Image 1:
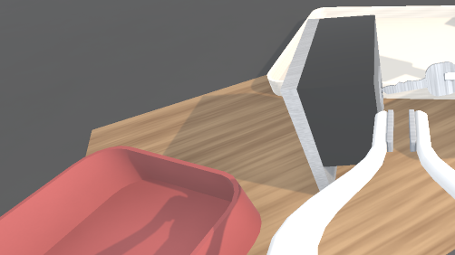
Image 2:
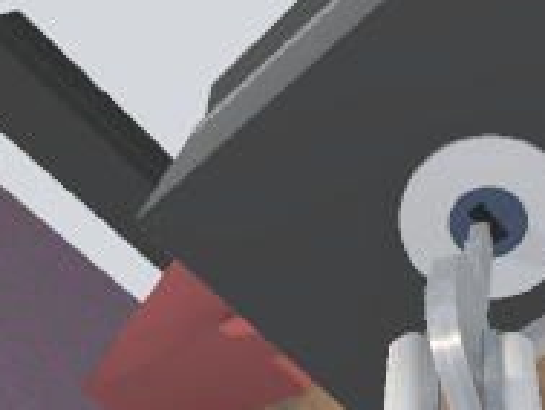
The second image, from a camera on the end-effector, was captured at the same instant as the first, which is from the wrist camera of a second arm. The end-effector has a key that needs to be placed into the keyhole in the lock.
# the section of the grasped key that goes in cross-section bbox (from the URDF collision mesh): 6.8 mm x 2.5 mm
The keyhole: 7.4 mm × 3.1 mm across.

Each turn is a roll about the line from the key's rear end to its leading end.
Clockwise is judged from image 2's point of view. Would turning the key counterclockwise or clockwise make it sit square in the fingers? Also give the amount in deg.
Clockwise, 14.5 degrees

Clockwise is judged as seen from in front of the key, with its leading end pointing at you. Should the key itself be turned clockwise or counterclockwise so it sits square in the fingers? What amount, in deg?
Counterclockwise, 14.5 degrees

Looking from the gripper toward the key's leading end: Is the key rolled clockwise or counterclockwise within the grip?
Counterclockwise

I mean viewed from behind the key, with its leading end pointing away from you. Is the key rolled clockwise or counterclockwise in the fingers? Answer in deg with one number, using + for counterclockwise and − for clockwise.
14.5
